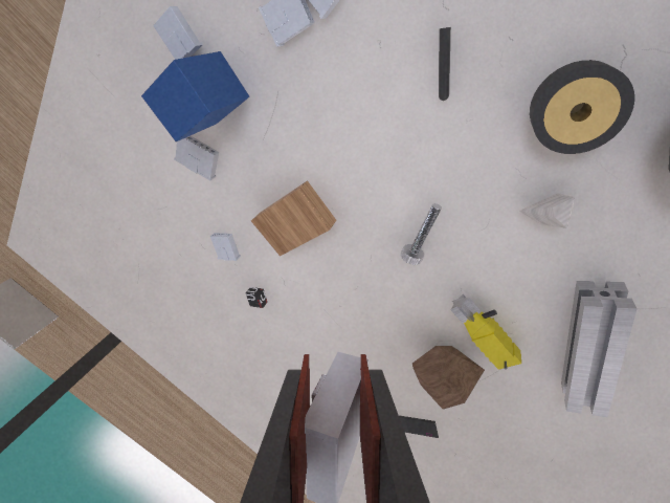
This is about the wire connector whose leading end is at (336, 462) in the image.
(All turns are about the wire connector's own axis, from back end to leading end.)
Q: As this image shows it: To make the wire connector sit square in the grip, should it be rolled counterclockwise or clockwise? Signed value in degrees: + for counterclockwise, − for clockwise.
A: 20
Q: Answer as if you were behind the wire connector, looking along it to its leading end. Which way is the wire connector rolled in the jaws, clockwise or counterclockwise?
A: clockwise
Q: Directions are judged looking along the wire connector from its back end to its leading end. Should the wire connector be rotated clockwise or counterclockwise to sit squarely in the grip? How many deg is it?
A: counterclockwise, 20°
